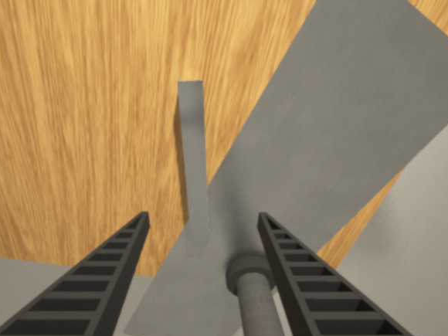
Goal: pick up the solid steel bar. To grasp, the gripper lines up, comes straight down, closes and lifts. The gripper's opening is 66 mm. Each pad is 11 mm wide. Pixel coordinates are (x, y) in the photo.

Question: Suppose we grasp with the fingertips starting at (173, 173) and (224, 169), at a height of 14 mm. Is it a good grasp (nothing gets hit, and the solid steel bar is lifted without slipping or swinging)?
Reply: Yes
